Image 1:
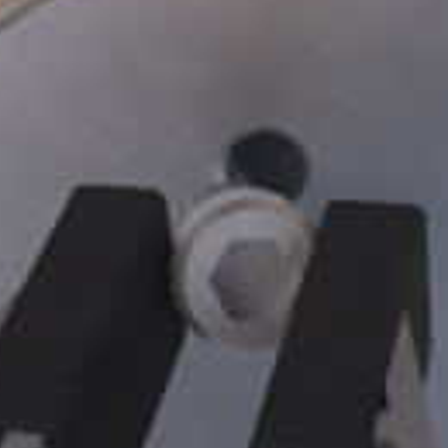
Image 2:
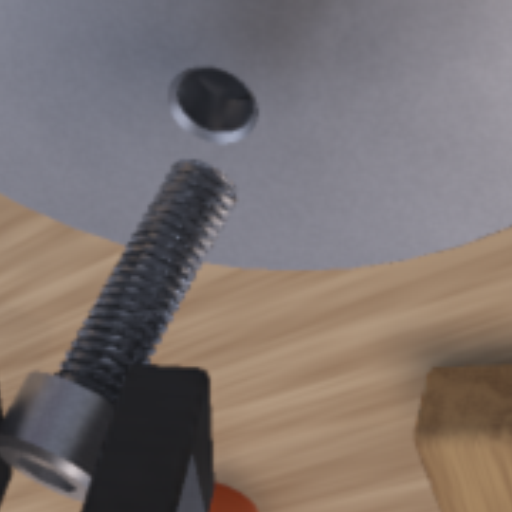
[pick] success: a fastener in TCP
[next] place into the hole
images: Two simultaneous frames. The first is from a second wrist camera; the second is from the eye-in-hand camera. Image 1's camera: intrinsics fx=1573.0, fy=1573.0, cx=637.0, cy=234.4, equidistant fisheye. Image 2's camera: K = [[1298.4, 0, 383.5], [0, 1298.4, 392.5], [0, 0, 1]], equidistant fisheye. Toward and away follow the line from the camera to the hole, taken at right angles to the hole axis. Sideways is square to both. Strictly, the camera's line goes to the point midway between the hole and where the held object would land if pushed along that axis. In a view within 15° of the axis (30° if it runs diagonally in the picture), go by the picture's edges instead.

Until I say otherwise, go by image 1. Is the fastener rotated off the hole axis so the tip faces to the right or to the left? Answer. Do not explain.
left

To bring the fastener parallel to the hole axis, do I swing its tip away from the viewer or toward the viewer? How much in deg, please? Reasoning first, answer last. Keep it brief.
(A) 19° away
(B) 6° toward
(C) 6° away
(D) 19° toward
Tip at [223, 220]
30 mm back along its center line: [248, 268]
If it were straight, that would be at [182, 372]
The difference has a component of 106.0 px toward the viewer
At about 10.91 px/mm, that's 106.0 / 10.91 = 9.7 mm
Its tail end leans asin(9.7 / 30) = 19° that way, so its tip points away from the viewer
Answer: D

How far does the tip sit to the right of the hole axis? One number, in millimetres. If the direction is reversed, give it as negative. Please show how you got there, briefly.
Tip at [223, 220], hole at [265, 175]
Gap along the axis ≈ 12.3 mm
Pushed straight in, it lands at [236, 172]
Its miss has a component of 28.7 px to the left
Scale that way ≈ 9.42 px/mm
Offset = 28.7 / 9.42 = 3.0 mm
Answer: -3.0
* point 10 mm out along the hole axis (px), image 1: [256, 213]
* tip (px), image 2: [206, 180]
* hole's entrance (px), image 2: [212, 105]
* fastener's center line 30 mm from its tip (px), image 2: [71, 425]
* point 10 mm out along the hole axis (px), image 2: [185, 160]
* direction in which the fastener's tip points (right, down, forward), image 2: [0.38, -0.85, 0.37]
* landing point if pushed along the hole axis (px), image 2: [239, 111]
